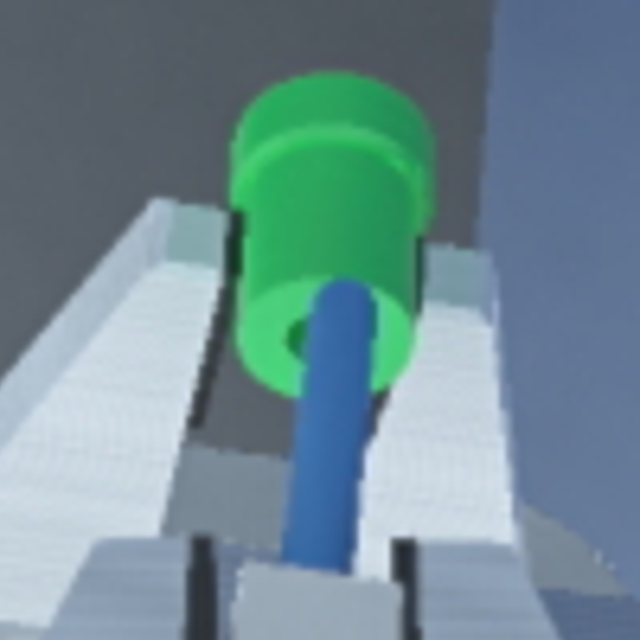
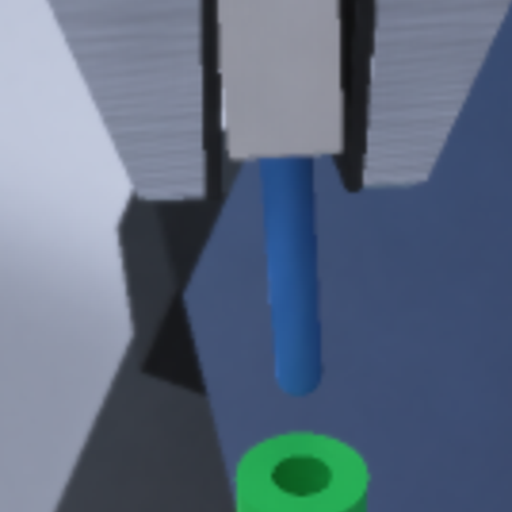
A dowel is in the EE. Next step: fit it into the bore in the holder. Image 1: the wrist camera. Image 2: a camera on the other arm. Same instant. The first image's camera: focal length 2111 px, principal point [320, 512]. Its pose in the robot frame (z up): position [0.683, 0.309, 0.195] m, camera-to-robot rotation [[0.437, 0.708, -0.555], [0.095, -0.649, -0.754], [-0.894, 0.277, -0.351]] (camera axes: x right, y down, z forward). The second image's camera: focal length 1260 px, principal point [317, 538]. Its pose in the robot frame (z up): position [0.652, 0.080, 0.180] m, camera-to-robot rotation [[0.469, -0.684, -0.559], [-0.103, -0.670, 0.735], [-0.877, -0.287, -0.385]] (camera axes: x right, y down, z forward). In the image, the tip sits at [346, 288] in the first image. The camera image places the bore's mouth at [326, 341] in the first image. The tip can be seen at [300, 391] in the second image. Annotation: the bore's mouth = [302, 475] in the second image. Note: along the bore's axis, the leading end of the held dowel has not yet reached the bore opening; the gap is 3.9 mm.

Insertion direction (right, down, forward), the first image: [0.03, -0.78, 0.63]
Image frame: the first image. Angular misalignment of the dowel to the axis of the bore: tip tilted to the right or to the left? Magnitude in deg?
2.9° right
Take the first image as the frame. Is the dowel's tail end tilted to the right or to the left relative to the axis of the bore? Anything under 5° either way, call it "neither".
neither
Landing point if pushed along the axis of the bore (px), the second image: [299, 417]
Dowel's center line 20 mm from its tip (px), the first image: [325, 486]
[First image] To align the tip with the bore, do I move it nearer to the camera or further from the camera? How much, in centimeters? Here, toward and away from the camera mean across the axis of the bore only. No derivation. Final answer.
1.00 cm further
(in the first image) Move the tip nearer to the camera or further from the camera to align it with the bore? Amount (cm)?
1.00 cm further
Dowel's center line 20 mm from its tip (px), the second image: [290, 235]
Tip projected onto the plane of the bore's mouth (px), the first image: [347, 253]
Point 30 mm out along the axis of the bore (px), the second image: [303, 233]
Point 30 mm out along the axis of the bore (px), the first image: [314, 639]
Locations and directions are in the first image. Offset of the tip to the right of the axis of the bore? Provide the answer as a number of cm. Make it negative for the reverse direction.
+0.15
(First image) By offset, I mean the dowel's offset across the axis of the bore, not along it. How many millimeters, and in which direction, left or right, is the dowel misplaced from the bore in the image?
1.5 mm, right
